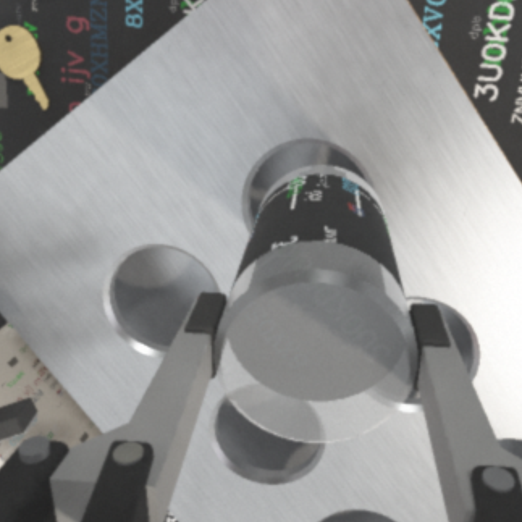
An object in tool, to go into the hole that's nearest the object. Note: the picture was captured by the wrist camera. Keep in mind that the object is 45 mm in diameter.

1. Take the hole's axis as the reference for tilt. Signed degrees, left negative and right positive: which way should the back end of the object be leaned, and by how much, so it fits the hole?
-5°

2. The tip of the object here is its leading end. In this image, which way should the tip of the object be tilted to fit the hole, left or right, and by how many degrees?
Right, 5 degrees

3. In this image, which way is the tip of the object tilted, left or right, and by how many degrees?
Left, 5 degrees

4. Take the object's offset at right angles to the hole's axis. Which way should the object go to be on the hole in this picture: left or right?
left

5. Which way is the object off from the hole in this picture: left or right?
right

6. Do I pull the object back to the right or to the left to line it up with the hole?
left

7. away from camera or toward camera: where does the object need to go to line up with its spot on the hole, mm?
toward camera, 1.6 mm

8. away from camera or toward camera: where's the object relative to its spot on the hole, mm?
away from camera, 1.6 mm

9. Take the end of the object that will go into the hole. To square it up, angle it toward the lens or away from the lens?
Away from the lens

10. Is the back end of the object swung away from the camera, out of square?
Yes
